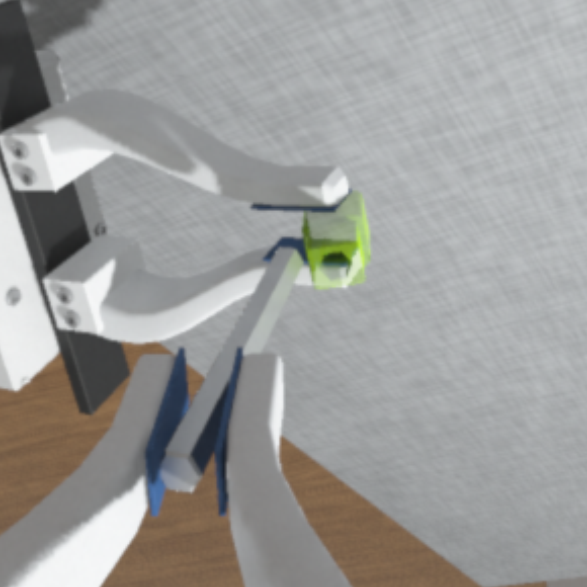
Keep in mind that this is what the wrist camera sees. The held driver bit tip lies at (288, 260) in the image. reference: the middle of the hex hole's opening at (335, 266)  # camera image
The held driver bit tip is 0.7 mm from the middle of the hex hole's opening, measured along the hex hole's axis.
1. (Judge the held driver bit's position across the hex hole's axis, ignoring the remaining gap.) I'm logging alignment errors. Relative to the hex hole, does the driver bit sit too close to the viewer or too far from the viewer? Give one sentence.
It sits too close to the viewer.
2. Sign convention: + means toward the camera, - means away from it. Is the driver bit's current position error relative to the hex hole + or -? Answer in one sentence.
The error is +.
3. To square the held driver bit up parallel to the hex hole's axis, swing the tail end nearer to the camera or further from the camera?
further
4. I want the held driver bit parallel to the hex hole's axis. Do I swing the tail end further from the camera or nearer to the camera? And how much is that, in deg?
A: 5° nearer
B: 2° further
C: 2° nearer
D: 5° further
B
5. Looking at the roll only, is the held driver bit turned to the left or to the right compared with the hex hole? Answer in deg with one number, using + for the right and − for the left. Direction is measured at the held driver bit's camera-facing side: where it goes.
10
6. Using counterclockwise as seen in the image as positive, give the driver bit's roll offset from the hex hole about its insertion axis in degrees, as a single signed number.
-10
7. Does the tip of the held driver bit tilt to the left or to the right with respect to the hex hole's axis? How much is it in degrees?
10° right
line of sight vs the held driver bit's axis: 30°
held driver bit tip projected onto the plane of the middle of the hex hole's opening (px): (288, 258)
